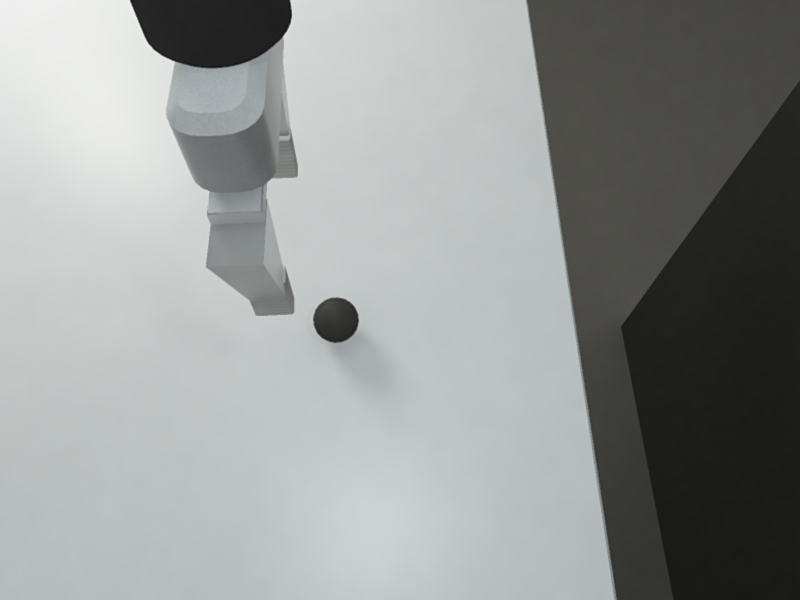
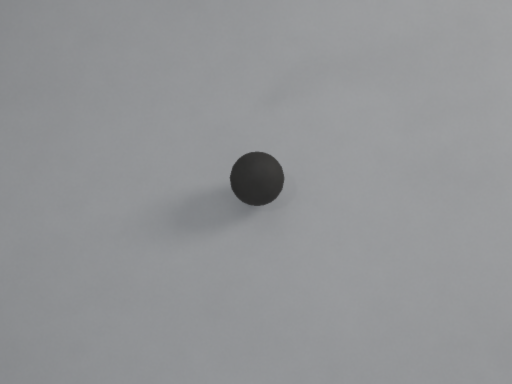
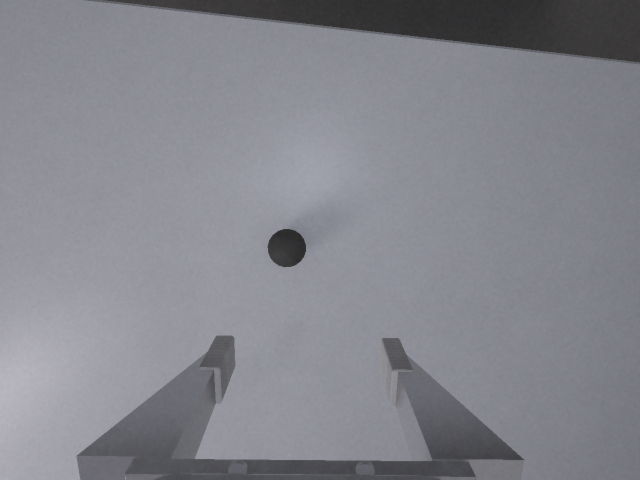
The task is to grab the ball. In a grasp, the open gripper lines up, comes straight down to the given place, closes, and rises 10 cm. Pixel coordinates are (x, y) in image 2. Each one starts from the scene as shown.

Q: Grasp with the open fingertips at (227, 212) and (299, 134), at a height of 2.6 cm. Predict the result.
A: It slips out of the fingers as they lift.

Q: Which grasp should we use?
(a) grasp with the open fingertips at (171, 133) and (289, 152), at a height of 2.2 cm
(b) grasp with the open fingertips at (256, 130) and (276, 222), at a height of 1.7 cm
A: (b)

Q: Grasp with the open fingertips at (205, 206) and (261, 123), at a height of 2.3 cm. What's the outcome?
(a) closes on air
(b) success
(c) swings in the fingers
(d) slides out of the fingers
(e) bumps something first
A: d
